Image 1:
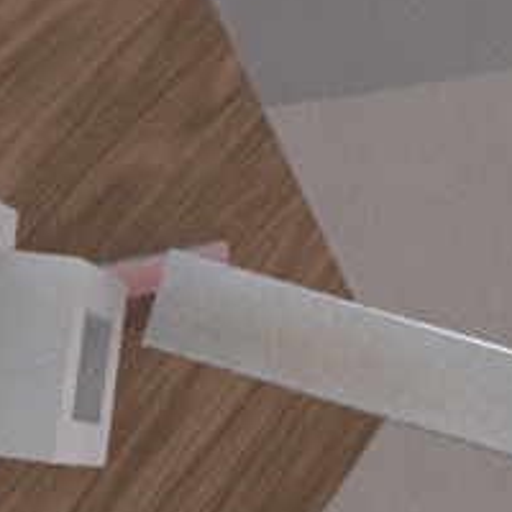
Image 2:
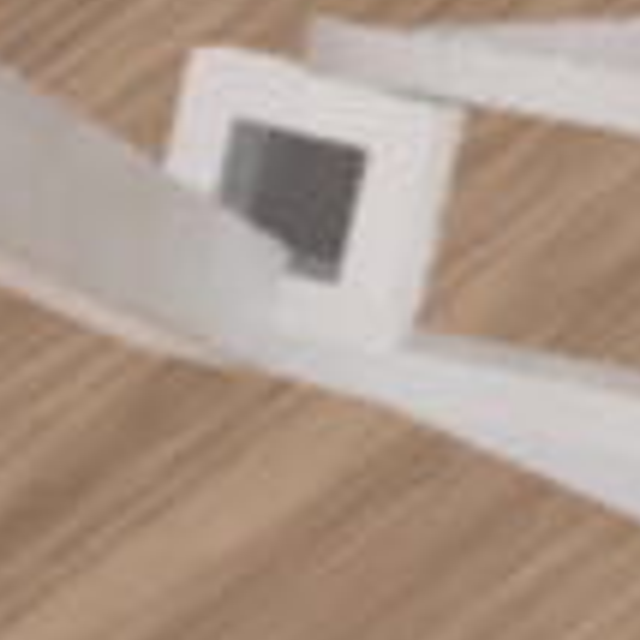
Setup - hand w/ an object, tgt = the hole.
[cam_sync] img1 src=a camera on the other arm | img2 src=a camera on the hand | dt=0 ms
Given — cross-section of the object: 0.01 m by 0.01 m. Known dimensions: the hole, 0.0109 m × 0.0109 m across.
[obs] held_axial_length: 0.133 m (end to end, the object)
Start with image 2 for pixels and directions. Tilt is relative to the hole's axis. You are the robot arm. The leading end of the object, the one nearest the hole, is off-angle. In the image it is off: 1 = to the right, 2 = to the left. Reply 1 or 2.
1
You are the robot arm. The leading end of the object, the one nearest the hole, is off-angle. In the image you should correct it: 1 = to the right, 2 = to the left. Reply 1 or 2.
2
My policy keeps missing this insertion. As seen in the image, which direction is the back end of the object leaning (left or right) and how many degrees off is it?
Left, 5 degrees
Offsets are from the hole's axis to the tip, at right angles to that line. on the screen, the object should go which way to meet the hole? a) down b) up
b
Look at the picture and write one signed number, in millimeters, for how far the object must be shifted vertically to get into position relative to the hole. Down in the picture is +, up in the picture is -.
-7 mm
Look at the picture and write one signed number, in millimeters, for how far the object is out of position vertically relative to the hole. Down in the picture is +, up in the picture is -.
+7 mm
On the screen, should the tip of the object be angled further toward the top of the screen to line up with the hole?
Yes
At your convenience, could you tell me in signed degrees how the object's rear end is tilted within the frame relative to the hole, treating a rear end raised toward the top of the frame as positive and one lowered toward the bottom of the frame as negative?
+11°
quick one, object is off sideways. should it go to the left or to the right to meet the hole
to the right
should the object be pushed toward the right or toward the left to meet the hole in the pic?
toward the right
